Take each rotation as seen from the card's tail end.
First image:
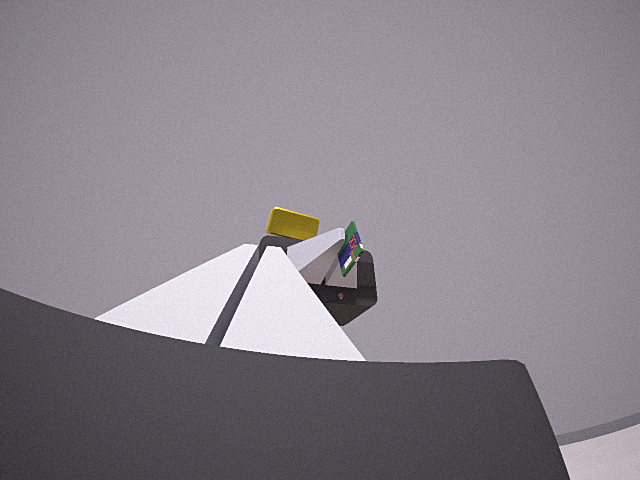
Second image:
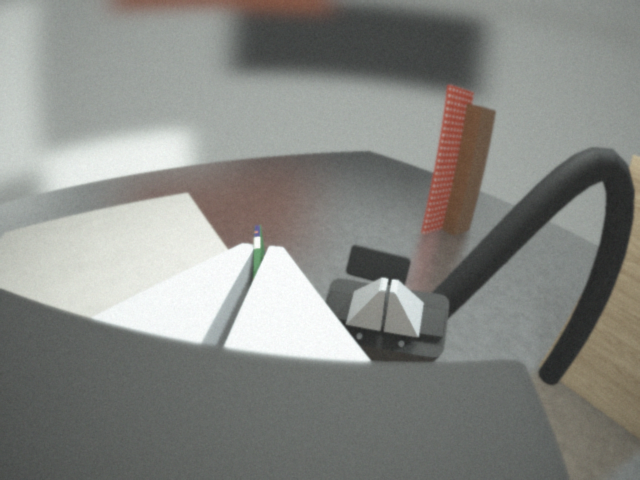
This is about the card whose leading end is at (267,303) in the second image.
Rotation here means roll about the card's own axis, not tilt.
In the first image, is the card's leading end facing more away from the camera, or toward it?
Toward

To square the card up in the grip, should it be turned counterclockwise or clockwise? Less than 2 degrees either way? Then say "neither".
Clockwise
